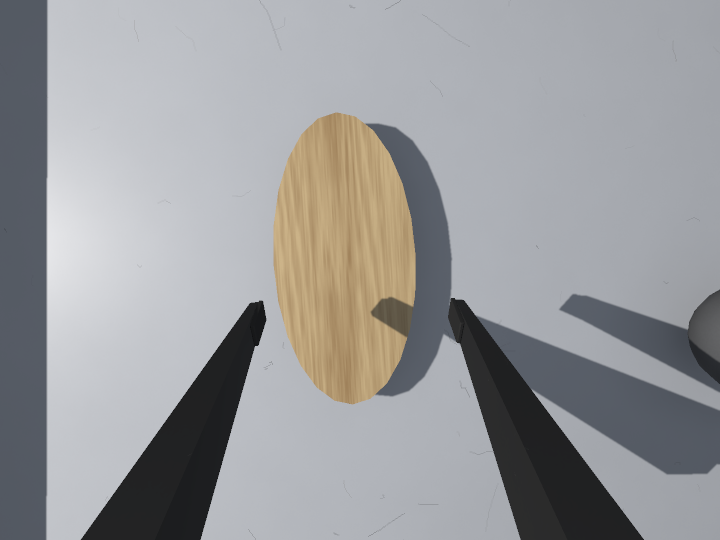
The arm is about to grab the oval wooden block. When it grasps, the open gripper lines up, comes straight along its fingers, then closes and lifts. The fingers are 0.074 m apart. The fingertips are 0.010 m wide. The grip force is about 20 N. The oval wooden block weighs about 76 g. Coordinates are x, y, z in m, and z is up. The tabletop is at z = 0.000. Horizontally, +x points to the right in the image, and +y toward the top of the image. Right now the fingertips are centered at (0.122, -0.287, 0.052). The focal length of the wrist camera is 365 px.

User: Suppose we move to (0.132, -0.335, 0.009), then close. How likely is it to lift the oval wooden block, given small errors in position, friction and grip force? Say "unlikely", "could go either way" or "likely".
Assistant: unlikely
